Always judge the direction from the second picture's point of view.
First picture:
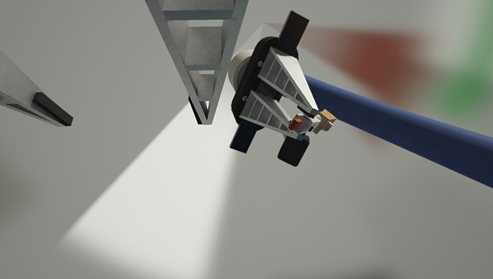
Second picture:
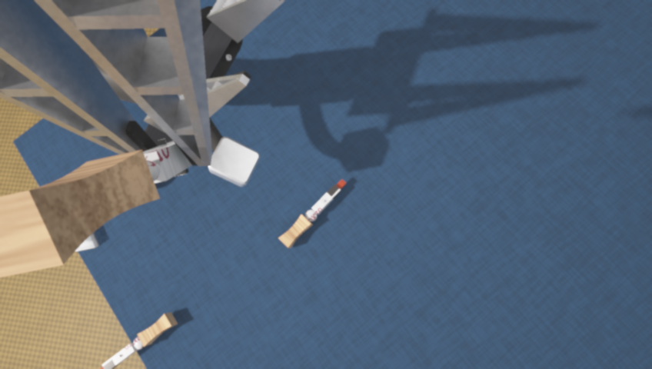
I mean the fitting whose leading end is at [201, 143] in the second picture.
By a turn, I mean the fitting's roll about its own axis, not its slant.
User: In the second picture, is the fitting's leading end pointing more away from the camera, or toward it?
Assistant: Away
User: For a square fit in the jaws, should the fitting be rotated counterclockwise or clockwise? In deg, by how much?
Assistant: Clockwise, 11.4°
